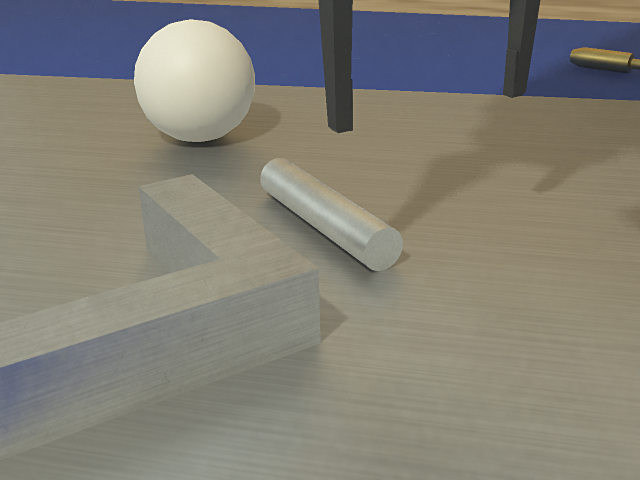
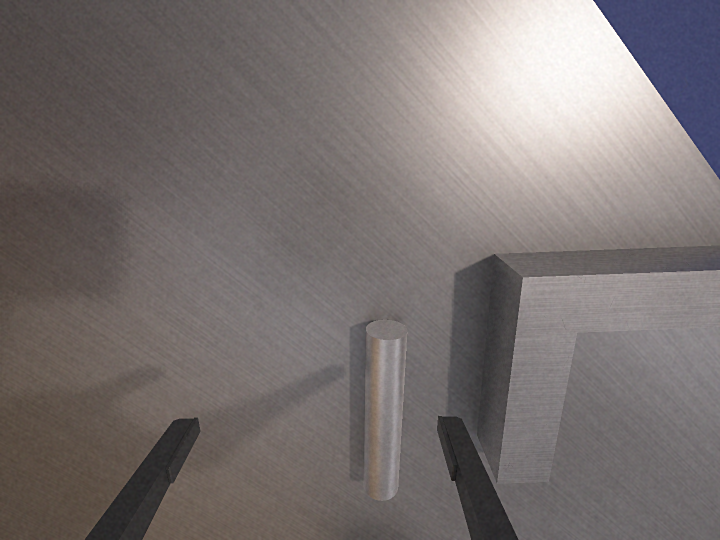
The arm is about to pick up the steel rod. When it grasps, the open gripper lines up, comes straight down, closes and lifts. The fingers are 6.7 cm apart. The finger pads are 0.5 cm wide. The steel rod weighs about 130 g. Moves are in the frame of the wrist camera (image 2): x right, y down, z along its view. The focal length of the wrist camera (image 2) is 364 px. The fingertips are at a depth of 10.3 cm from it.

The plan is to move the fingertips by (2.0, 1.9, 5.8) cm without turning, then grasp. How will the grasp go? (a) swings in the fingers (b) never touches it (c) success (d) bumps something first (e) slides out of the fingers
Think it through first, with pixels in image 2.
Open fingertips: (304, 411) and (455, 410)
Their height above the table: 0.5 cm
Way in: clear.
The fingers overlap it by 1.1 cm from their tips.
Width at the pads: 1.5 cm
Once gripped, the pads press on it head-on.
Weight: about 130 g
Center of mass: (383, 413), 0.1 cm horizontally from the middle of where it's gripped
The pads can hold that.
Answer: c

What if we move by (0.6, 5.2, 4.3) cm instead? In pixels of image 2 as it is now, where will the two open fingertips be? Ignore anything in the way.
(263, 508) and (430, 506)

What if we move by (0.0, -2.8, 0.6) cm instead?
(208, 320) and (433, 319)
